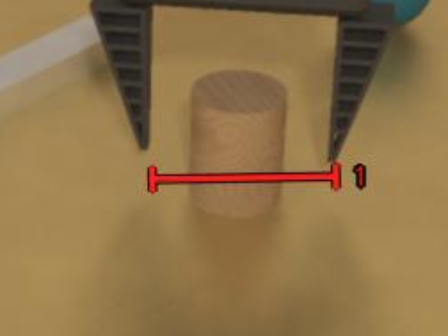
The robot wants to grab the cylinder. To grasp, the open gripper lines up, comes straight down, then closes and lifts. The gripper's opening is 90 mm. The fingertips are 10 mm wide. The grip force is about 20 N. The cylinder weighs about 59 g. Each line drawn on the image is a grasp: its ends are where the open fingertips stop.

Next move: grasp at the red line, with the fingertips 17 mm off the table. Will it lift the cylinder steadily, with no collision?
Yes.
